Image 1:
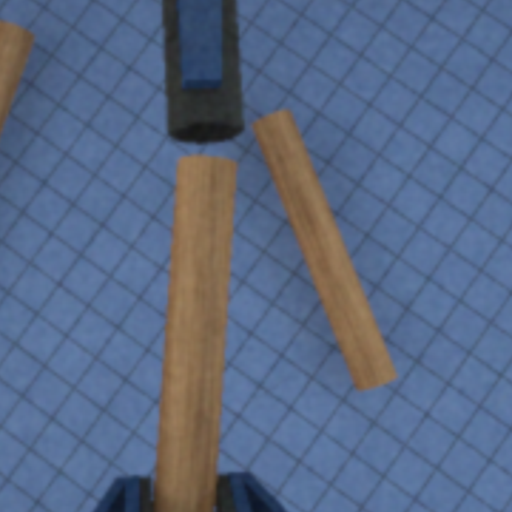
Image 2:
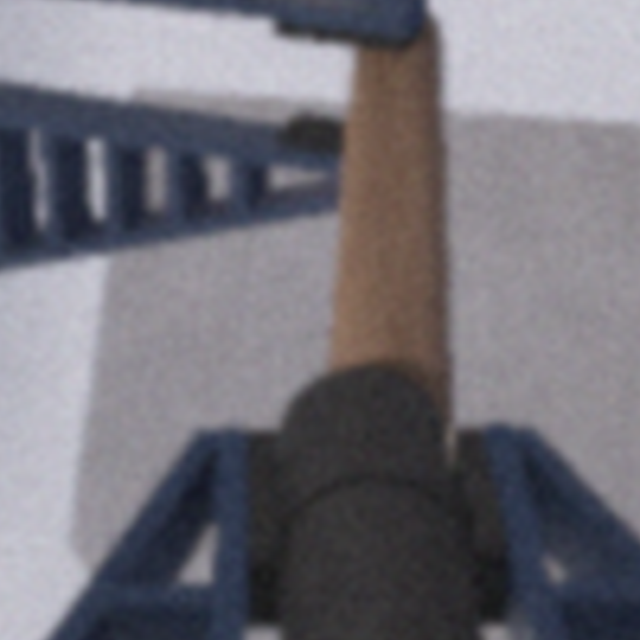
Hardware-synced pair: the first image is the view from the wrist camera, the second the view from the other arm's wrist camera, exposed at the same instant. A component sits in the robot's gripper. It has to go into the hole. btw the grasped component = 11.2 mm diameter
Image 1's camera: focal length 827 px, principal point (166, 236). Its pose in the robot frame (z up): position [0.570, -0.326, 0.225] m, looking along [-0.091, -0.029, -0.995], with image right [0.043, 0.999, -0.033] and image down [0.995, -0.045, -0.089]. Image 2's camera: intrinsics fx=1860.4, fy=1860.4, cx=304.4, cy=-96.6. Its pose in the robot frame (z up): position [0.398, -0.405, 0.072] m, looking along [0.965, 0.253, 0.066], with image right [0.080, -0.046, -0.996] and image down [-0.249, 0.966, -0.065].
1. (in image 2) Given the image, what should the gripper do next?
Tilt the component's rear end 5 degrees to the left and 6 degrees further from the camera, pivoting on its tip. Move the component 3 mm to the left and 1 mm nearer to the camera. Then slide it straight in.
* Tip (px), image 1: (207, 162)
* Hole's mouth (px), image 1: (205, 133)
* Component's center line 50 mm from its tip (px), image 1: (188, 433)
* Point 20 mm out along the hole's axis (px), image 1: (211, 239)
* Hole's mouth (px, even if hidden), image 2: (360, 439)
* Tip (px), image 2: (389, 412)
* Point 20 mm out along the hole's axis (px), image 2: (349, 326)
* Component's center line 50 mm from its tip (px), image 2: (395, 136)
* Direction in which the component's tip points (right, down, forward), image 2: [-0.06, 0.36, -0.93]
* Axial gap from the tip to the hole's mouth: 5 mm
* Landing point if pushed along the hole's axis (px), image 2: (393, 441)
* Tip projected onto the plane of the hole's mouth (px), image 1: (206, 137)
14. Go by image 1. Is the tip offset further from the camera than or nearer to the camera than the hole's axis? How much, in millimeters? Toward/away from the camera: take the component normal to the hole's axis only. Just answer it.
Further, 3 mm
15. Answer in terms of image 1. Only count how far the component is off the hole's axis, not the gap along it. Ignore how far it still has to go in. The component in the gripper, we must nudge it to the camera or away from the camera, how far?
To the camera, 3 mm.
